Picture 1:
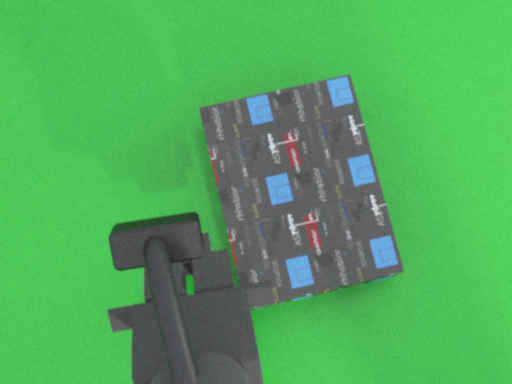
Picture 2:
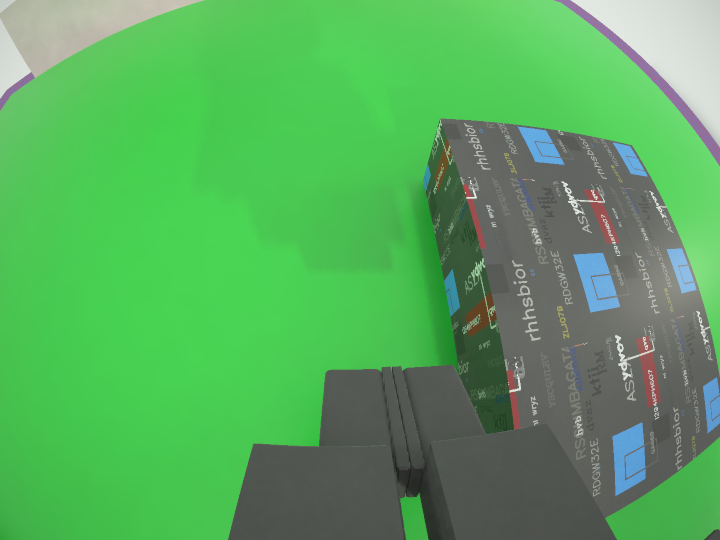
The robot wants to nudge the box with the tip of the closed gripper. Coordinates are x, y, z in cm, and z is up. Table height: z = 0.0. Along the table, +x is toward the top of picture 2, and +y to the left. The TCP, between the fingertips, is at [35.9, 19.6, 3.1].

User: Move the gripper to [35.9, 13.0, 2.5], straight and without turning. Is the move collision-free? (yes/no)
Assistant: no

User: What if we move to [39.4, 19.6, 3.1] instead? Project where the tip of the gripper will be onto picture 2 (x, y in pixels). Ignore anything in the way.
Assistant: [386, 260]

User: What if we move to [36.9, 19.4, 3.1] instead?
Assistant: [396, 343]

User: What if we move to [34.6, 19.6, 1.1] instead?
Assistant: [383, 428]
